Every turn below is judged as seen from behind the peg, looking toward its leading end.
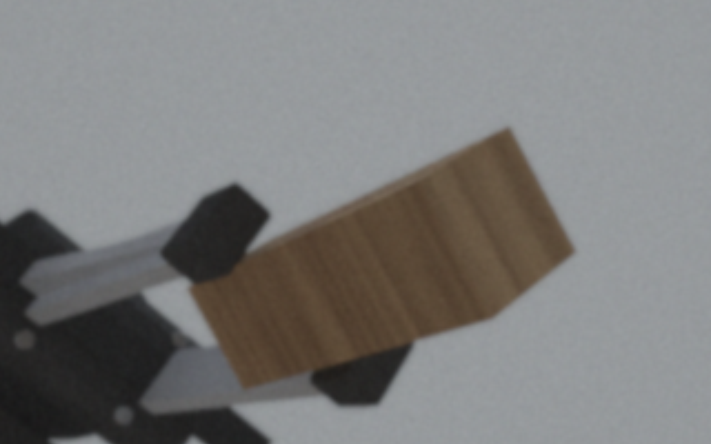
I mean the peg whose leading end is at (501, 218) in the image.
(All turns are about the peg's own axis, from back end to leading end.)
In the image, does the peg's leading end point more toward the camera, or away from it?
toward
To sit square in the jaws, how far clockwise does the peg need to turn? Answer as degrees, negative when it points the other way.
+22.8
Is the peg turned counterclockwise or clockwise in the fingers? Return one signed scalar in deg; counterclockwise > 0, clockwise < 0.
+22.8
